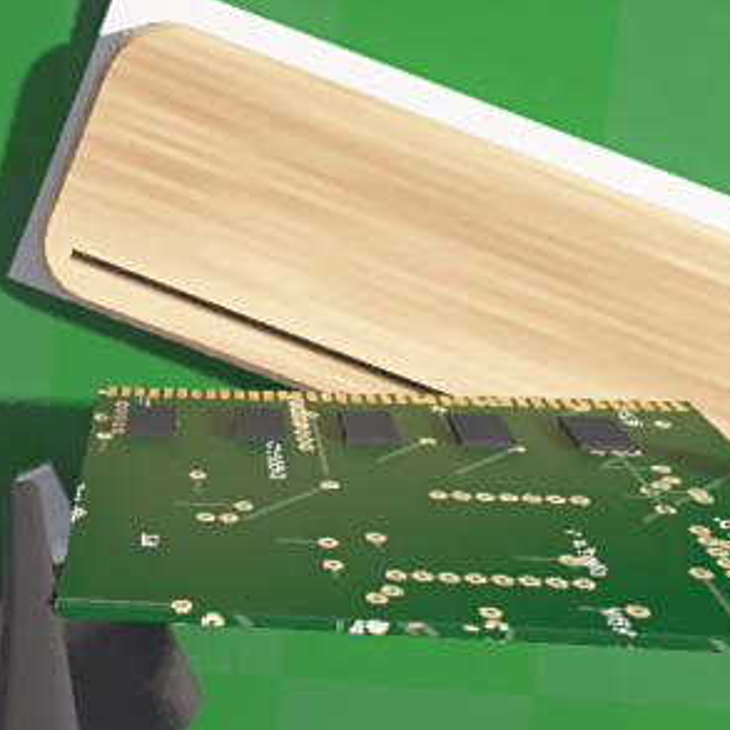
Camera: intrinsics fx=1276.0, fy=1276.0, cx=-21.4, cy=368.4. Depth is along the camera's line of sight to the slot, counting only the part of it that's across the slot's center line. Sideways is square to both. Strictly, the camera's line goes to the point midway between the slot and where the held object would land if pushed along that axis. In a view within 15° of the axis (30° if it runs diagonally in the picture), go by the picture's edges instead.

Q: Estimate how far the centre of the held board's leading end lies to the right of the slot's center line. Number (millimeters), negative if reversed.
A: 6.0
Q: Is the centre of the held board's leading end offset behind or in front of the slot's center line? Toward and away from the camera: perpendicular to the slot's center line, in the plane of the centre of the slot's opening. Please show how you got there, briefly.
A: Leading end at (383, 398), slot at (311, 347)
Gap along the axis ≈ 19.5 mm
Pushed straight in, it lands at (361, 360)
Its miss has a component of 32.9 px away from the viewer
Scale that way ≈ 6.15 px/mm
Offset = 32.9 / 6.15 = 5.3 mm
So: behind
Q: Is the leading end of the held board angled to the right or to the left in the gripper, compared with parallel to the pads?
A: right
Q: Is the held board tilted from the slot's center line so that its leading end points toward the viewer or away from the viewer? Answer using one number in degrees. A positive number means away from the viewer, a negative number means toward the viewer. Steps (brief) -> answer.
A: Leading end at (383, 398)
50 mm back along its center line: (451, 560)
If it were straight, that would be at (465, 545)
The difference has a component of 8.4 px away from the viewer
At about 8.87 px/mm, that's 8.4 / 8.87 = 0.9 mm
Its back end leans asin(0.9 / 50) = 1° that way, so its leading end points toward the viewer
So: -1
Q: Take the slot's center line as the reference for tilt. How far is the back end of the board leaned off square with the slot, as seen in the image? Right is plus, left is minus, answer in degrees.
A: -2°
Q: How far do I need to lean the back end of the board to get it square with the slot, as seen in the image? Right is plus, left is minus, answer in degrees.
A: 2°
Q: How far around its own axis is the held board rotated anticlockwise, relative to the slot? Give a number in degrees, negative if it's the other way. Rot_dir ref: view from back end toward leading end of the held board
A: 21
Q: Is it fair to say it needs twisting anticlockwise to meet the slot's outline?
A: No
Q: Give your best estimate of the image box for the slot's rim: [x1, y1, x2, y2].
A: [76, 251, 549, 444]
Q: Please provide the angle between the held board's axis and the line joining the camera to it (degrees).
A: 21°
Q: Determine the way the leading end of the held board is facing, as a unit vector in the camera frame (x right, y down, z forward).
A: [0.15, -0.32, 0.94]
